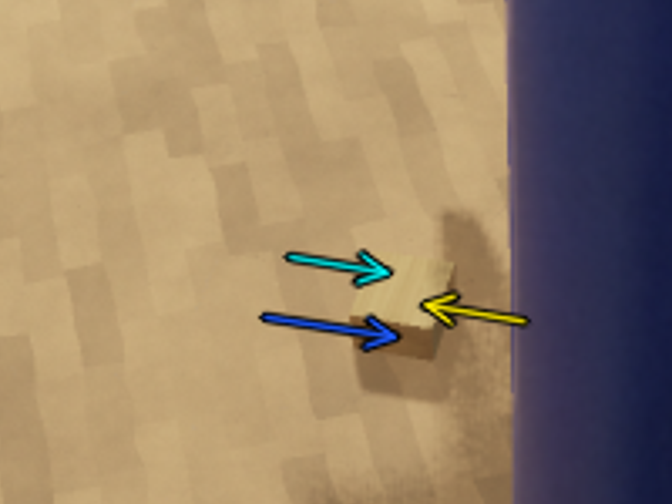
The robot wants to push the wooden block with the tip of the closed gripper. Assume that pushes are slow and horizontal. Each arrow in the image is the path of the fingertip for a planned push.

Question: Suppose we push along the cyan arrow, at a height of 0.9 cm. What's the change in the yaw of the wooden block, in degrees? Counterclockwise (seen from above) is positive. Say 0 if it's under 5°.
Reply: -23
